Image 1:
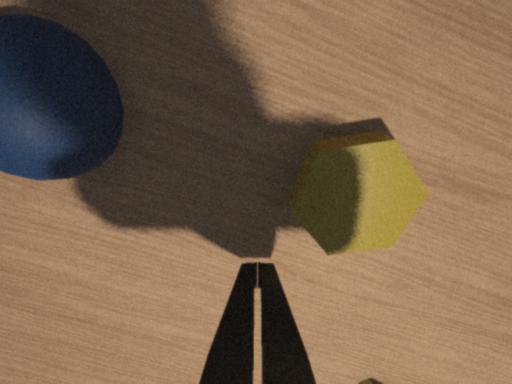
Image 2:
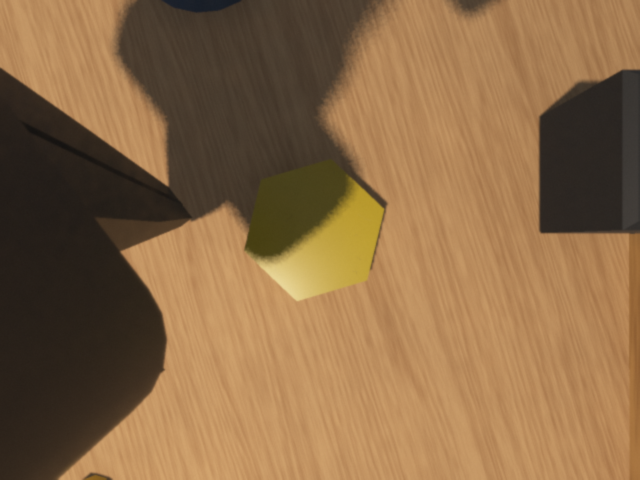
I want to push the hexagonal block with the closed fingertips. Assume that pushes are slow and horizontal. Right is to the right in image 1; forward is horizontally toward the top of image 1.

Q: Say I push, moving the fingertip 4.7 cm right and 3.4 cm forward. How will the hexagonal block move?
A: It slides, and turns counterclockwise by about 30° (seen from above).

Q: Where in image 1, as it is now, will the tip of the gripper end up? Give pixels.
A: (351, 212)
